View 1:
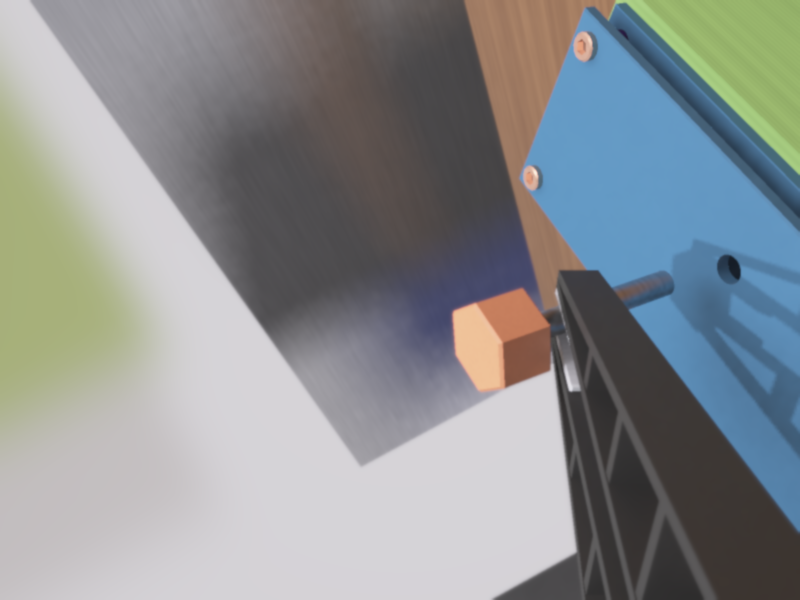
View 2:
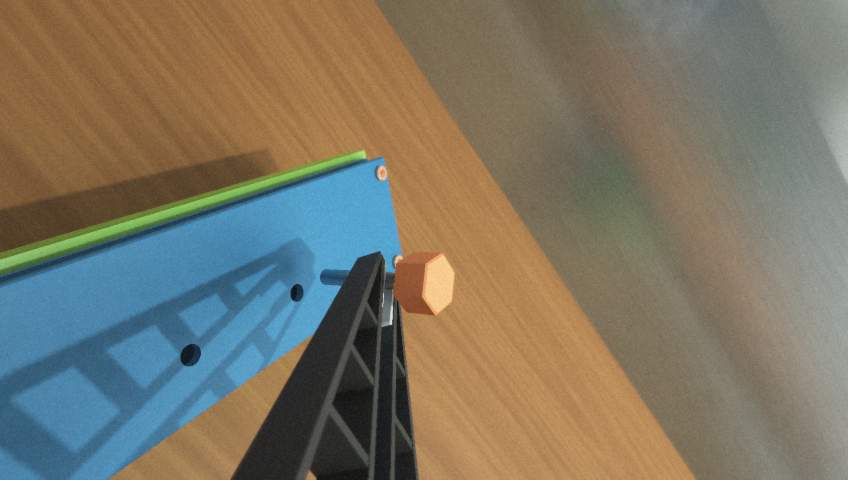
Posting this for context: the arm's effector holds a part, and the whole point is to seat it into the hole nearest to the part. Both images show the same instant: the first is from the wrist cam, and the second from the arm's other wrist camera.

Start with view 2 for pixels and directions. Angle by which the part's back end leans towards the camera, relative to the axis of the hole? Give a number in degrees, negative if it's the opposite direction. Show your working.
If it were straight, the part would be seen about 48° from end-on
It's seen about 45° from end-on
Its back end leans 48 - 45 = 3° closer to the camera, so its leading end points farther from the camera
Answer: +3
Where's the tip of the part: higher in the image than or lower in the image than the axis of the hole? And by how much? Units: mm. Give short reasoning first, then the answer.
Leading end at [325, 276], hole at [297, 292]
Gap along the axis ≈ 10.2 mm
Pushed straight in, it lands at [301, 275]
Its miss has a component of 17.8 px up in the image
Scale that way ≈ 3.16 px/mm
Offset = 17.8 / 3.16 = 5.6 mm
Answer: Higher, 5.6 mm
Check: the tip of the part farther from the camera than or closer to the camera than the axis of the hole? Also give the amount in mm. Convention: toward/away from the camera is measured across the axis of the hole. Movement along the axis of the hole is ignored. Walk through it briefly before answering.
View 2: leading end at [325, 276], hole at [297, 292]
View 1: leading end at [664, 282], hole at [728, 269]
Let g be the gap along the axis, d the offset away from view 2's camera, and s the offset downward in view 2
s ≈ -5.6 mm
In view 2 it looks 8.0 mm out along the axis: 0.7 g + 0.71 d + 0.02 s = 8.0
In view 1 it looks -1.0 mm across the axis (down is positive): -1.0 d - 0.04 s = -1.0
Solving: g = 10.3 mm, d = 1.2 mm
Answer: Farther, 1.2 mm
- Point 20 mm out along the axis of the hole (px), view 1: [644, 294]
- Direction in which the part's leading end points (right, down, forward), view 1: [0.88, -0.27, 0.39]
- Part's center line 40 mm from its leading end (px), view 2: [435, 283]
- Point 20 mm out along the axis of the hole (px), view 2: [346, 297]
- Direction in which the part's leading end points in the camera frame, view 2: [-0.84, -0.01, 0.54]
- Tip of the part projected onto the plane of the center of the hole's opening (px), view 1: [705, 270]
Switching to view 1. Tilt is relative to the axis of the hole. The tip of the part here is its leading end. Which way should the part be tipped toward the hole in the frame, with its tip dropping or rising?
dropping
